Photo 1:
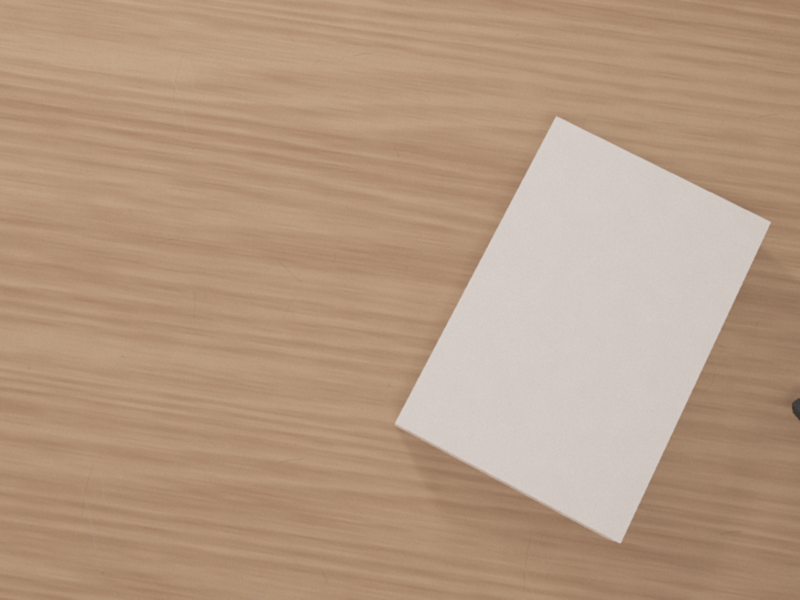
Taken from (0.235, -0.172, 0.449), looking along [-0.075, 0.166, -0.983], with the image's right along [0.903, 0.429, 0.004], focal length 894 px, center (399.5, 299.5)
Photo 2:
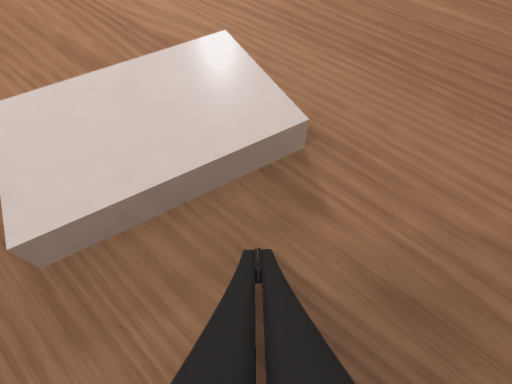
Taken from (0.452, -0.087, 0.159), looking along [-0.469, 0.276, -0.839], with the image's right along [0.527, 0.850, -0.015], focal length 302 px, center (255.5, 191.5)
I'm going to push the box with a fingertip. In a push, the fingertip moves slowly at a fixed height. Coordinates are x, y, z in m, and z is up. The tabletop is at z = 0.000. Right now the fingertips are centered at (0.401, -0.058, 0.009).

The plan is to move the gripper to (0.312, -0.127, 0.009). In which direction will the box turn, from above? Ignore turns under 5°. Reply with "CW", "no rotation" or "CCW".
CW

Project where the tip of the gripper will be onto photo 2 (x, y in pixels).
(80, 191)
